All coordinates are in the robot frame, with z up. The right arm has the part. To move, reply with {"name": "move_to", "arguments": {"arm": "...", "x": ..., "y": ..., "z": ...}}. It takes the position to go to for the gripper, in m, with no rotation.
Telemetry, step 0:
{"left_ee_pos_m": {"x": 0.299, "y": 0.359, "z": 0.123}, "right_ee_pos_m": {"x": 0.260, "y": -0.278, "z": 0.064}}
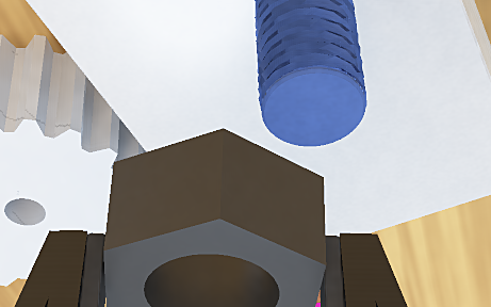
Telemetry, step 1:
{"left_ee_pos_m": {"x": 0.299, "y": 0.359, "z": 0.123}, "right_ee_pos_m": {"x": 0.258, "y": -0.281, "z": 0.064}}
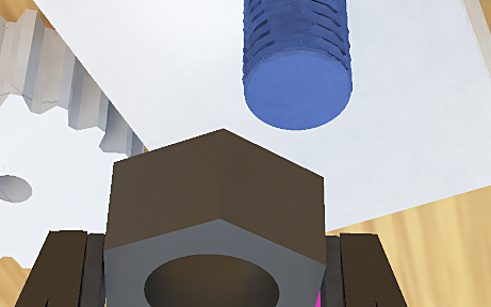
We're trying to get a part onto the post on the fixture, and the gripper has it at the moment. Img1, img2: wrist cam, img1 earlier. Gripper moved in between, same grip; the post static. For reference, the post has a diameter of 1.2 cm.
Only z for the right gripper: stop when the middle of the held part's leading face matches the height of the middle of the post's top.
{"name": "move_to", "arguments": {"arm": "right", "x": 0.258, "y": -0.281, "z": 0.046}}

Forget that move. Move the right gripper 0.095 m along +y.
{"name": "move_to", "arguments": {"arm": "right", "x": 0.258, "y": -0.186, "z": 0.064}}
